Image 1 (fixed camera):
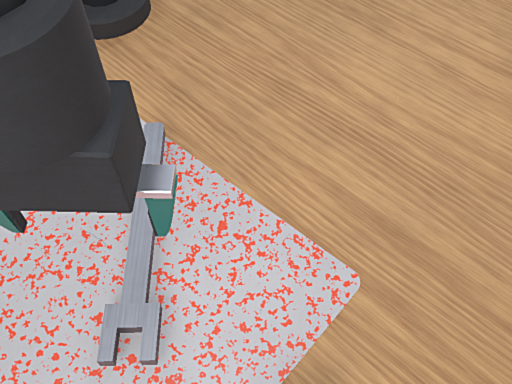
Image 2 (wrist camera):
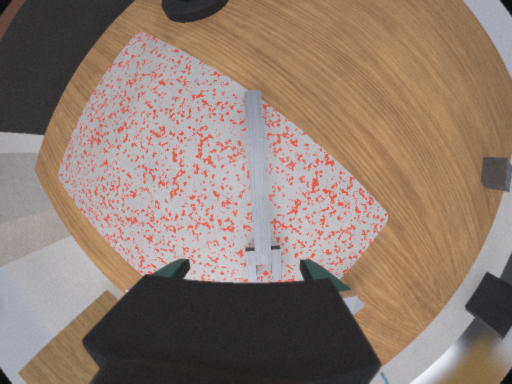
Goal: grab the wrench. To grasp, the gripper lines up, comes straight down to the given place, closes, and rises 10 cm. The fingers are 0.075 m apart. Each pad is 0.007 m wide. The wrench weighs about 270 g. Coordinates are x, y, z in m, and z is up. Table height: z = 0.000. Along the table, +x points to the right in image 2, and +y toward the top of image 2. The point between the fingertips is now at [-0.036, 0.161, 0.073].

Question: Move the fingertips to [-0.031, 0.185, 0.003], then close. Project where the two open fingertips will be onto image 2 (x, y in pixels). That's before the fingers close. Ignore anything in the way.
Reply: [215, 208] and [290, 207]

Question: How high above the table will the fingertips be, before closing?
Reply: 0.003 m

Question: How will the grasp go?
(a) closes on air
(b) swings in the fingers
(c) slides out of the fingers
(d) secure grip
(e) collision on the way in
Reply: d
